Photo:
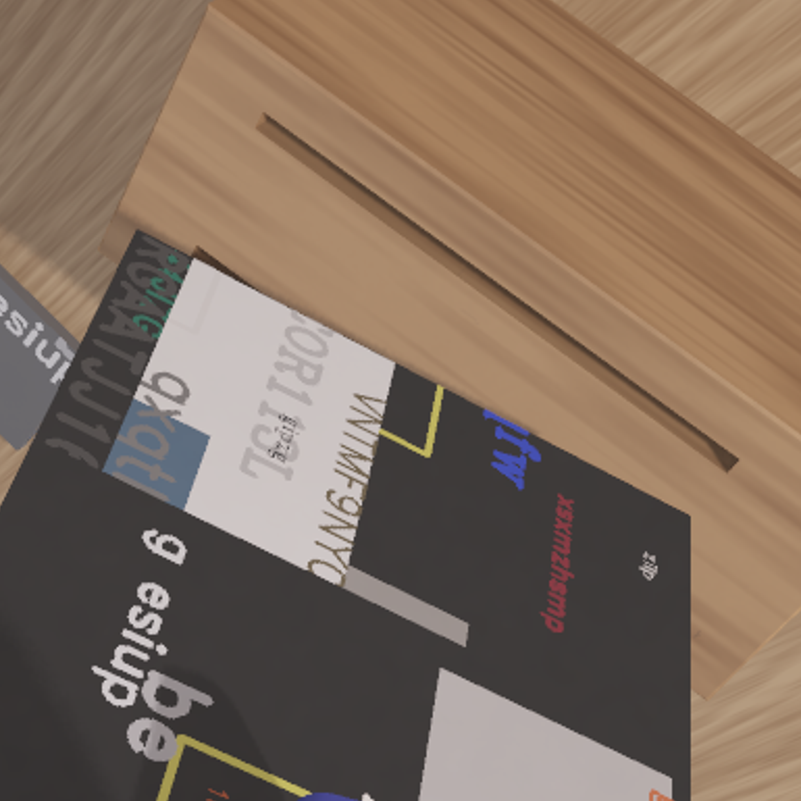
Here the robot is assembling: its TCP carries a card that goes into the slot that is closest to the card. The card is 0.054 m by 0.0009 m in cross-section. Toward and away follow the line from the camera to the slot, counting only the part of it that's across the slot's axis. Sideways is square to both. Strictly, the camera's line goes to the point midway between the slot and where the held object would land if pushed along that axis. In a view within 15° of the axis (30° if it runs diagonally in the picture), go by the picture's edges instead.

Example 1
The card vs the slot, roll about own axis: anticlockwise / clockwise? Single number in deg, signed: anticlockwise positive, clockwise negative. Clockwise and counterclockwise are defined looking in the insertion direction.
-1

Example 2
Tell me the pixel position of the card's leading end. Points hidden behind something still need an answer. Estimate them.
(422, 379)

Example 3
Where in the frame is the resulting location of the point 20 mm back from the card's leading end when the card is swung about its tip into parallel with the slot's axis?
(320, 496)

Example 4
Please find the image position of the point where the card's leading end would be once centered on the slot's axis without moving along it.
(419, 377)

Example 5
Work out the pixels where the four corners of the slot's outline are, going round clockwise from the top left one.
(265, 113), (737, 457), (724, 471), (257, 130)

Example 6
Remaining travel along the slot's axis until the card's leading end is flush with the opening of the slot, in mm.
18 mm

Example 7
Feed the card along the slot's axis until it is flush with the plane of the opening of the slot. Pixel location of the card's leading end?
(496, 293)

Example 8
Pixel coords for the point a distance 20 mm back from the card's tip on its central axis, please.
(389, 534)

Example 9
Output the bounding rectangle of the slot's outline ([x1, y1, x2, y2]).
[257, 113, 737, 471]

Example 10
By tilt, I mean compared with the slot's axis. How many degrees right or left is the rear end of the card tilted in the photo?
17° right.

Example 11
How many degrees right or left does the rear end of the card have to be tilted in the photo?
17° left.

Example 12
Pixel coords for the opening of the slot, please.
(494, 291)
